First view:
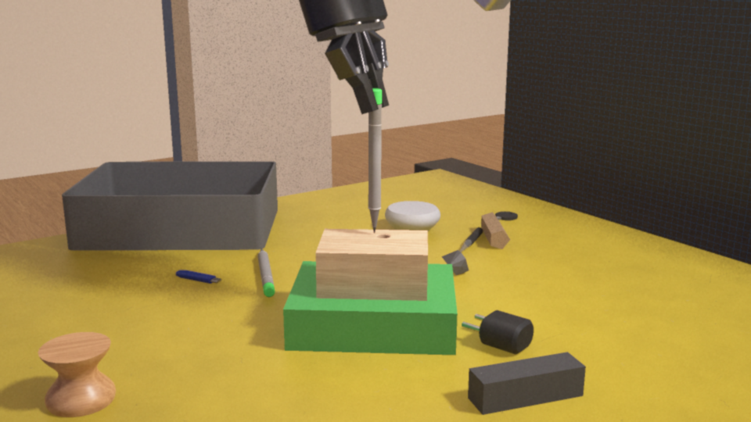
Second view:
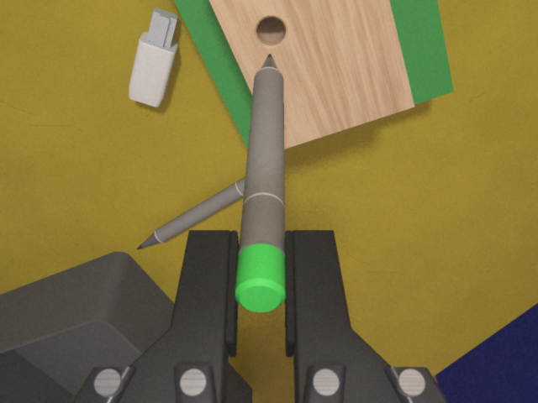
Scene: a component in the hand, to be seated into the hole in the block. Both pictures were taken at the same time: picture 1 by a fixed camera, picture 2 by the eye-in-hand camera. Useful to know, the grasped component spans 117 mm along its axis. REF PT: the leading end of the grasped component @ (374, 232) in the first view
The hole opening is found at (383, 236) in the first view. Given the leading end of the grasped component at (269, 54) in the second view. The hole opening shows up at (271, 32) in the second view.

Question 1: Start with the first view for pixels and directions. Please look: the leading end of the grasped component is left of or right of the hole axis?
left

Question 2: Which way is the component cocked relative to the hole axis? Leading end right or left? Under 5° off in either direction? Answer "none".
none
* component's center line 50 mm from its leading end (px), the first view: (374, 173)
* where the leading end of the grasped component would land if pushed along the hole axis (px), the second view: (269, 53)

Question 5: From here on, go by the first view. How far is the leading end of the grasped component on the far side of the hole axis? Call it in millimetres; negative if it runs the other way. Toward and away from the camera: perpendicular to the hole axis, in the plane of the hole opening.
3.8

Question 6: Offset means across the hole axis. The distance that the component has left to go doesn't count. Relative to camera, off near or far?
Far

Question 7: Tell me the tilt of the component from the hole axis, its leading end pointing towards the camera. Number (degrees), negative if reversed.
1
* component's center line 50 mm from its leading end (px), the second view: (267, 124)
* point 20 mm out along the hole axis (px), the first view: (383, 212)
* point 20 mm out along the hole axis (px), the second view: (271, 54)
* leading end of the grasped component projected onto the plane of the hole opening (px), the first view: (374, 234)

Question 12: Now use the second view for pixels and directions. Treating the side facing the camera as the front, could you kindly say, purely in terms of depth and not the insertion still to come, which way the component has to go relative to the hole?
Toward the front

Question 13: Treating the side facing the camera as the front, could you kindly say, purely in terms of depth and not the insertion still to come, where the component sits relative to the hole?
Behind it

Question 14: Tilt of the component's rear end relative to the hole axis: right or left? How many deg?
left, 1°

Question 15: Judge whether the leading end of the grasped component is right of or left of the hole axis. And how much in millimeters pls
left, 0.5 mm
